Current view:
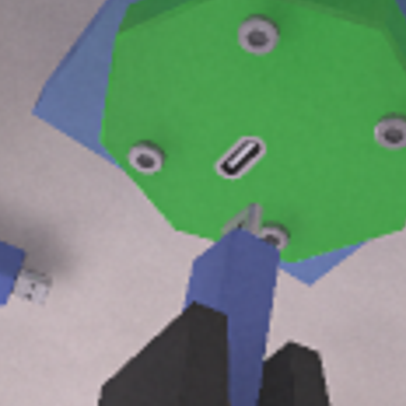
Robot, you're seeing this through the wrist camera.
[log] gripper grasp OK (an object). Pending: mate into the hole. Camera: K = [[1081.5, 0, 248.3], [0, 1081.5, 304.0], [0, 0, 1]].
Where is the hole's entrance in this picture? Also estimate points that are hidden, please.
(240, 157)
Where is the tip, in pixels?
(243, 217)
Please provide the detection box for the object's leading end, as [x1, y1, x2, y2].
[223, 201, 264, 232]
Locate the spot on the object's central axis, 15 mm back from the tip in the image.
(227, 302)
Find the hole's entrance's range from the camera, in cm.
16.9 cm
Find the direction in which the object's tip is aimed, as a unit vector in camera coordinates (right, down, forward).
[0.14, -0.81, 0.57]
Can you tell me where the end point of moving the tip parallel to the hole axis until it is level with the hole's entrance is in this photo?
(263, 141)
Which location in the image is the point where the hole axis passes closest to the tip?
(220, 233)
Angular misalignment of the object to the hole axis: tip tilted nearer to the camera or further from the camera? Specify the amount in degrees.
Nearer, 5°
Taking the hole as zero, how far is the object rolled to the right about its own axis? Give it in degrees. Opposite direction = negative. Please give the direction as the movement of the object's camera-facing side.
1
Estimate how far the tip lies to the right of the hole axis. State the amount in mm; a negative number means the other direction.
2.7
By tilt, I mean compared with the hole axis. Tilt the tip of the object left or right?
Right
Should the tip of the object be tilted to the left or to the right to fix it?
The tip should be tilted to the right.
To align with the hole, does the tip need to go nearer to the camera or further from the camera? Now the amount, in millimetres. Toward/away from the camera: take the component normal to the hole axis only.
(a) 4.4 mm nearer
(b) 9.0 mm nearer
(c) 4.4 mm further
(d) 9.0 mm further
c
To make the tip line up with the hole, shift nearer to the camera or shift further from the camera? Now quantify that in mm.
Further, 4.4 mm
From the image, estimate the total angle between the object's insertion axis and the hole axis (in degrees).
6°
